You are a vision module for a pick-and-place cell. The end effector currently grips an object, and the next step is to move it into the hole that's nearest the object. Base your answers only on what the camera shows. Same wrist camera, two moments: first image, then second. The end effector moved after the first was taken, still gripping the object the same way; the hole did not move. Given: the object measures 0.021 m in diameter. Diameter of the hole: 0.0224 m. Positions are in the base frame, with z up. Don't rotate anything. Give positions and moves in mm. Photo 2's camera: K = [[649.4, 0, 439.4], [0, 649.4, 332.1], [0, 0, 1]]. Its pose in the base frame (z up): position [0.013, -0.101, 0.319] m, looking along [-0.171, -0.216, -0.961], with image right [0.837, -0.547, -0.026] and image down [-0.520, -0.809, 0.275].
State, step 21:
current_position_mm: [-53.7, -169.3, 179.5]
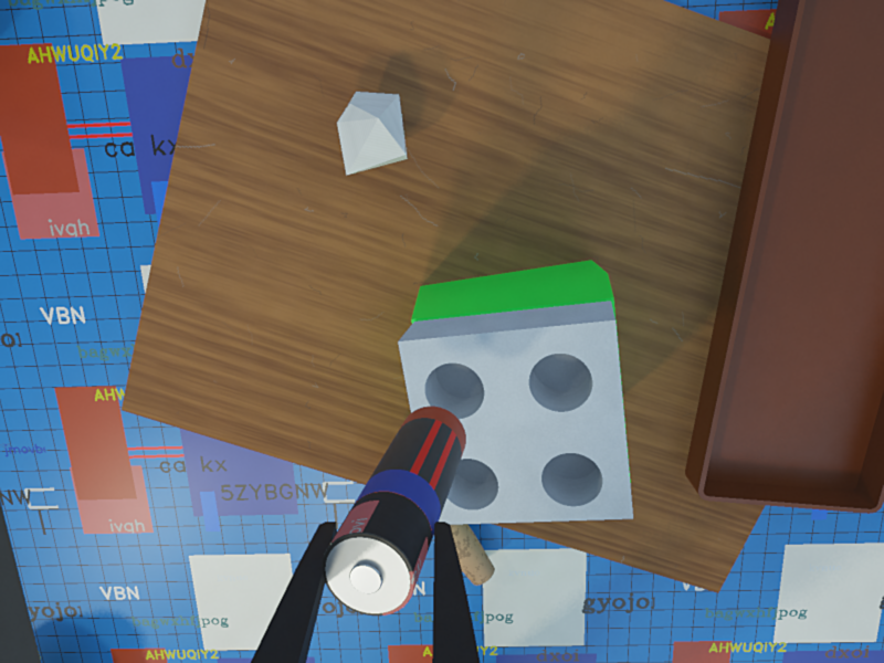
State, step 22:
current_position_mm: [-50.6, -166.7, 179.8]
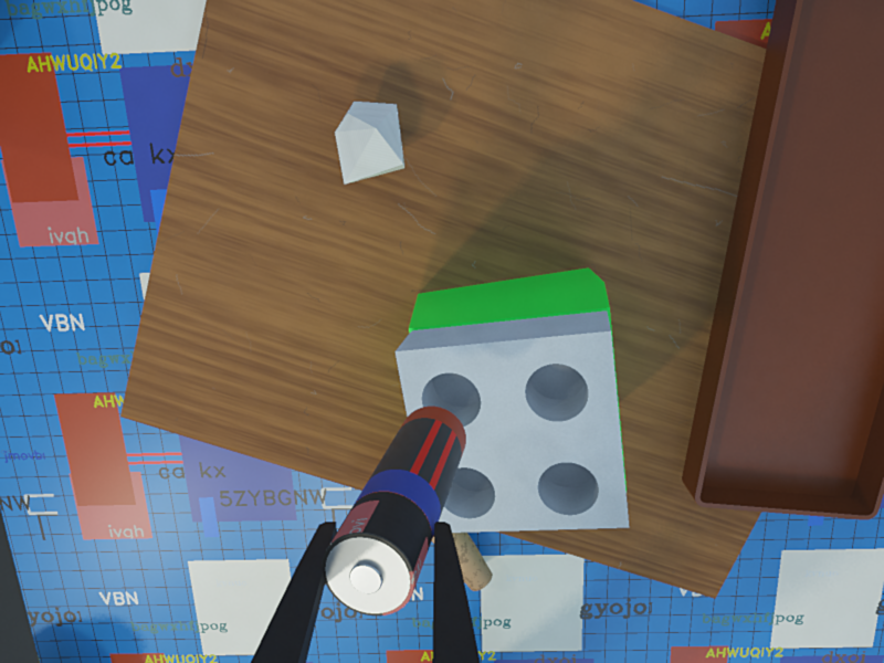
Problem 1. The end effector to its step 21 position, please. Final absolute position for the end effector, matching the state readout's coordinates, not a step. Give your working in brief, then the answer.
Now at [-50.6, -166.7, 179.8]
Move by [-3.1, -2.6, -0.3]
x: -50.6 - 3.1 = -53.7
y: -166.7 - 2.6 = -169.3
z: 179.8 - 0.3 = 179.5
So: [-53.7, -169.3, 179.5]
